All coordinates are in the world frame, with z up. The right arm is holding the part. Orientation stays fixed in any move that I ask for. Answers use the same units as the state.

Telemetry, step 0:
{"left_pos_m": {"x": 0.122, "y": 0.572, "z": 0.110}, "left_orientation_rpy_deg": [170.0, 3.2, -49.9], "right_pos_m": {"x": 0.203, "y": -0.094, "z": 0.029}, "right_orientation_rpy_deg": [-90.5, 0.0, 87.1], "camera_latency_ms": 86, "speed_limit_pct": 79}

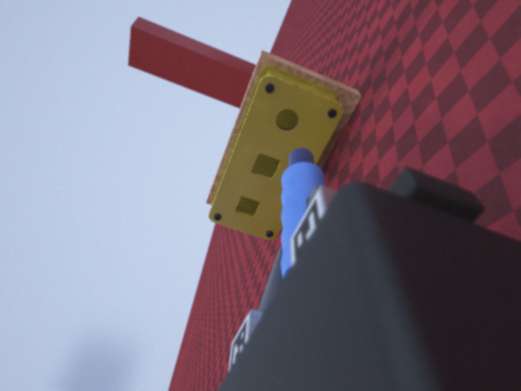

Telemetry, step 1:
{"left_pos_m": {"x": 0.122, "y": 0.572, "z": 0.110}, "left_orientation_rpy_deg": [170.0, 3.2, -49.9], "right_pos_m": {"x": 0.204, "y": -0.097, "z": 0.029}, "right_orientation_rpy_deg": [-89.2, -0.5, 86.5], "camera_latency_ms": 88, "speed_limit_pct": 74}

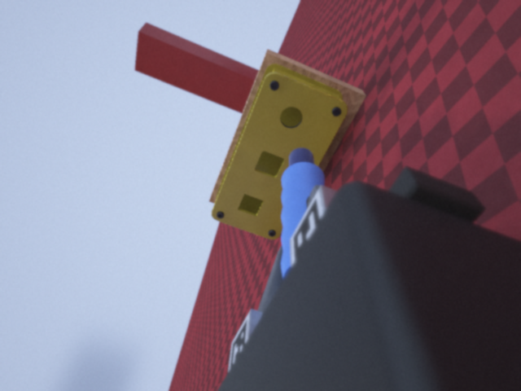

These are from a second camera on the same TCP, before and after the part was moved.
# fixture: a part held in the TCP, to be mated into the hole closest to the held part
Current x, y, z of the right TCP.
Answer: {"x": 0.204, "y": -0.097, "z": 0.029}
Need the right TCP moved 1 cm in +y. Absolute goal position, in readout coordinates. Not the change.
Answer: {"x": 0.204, "y": -0.087, "z": 0.029}
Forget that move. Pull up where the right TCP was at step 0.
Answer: {"x": 0.203, "y": -0.094, "z": 0.029}
